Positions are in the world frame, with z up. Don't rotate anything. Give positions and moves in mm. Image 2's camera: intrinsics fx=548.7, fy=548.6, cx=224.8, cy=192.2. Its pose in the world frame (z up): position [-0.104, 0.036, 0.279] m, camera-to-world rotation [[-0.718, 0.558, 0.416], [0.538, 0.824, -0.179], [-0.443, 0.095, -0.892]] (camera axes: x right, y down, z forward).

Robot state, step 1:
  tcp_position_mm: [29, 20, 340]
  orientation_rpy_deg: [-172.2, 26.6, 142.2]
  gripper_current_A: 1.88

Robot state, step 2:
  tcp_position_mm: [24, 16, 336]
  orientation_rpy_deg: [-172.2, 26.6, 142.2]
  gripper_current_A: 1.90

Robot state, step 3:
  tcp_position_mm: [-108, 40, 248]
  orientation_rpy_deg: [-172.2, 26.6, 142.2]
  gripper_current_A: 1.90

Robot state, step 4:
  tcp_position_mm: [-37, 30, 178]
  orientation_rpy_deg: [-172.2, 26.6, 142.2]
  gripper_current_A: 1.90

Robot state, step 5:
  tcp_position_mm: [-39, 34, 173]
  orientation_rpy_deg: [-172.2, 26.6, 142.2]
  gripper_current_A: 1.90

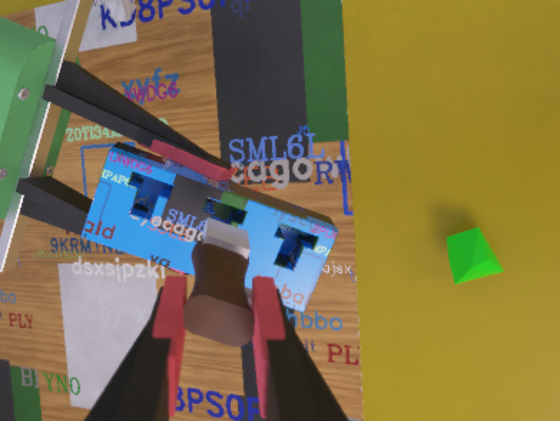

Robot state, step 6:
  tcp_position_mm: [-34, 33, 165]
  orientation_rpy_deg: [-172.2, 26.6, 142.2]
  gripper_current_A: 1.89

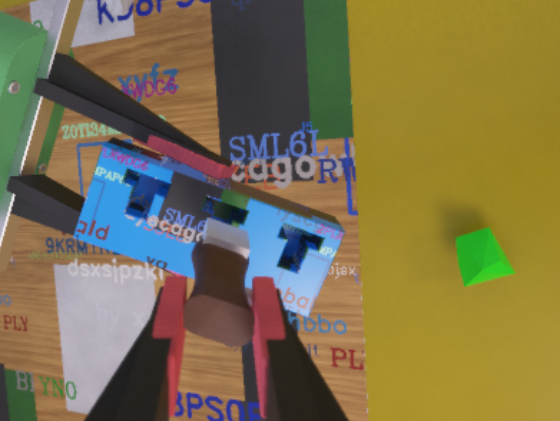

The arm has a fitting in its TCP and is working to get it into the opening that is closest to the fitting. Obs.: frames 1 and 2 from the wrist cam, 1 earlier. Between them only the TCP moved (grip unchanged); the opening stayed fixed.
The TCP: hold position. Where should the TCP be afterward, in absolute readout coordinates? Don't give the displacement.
[-34, 33, 165]
